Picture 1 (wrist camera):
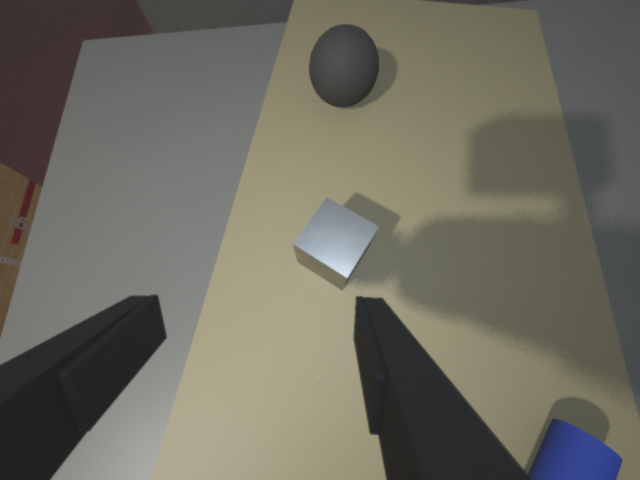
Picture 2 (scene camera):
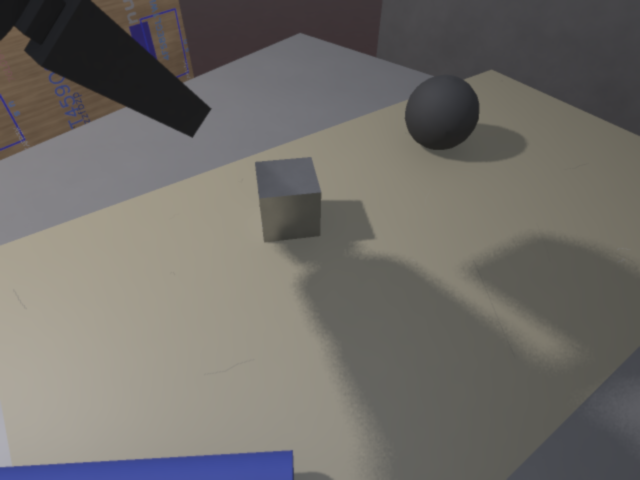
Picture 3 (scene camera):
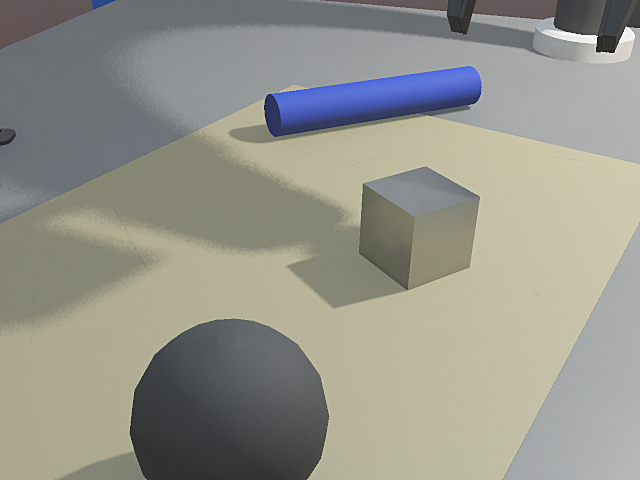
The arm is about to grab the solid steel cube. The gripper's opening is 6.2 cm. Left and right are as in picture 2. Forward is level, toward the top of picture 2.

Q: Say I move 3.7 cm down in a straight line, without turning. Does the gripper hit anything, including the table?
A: No.
